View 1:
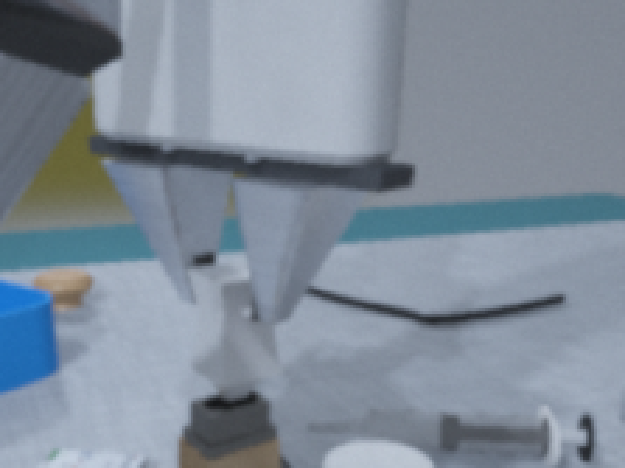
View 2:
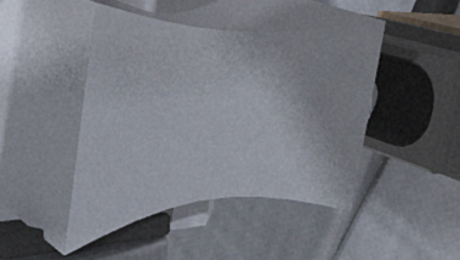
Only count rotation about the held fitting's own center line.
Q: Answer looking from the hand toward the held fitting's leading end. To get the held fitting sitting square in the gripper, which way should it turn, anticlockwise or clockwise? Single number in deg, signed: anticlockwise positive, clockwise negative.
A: 16
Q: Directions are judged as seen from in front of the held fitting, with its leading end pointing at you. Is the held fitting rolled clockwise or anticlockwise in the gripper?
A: Anticlockwise
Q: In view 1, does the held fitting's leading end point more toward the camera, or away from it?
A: Away
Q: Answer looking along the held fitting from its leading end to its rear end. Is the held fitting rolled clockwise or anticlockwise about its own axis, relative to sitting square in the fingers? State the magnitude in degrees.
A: Anticlockwise, 16°
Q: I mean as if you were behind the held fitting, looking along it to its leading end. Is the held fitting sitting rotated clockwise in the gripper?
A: Yes
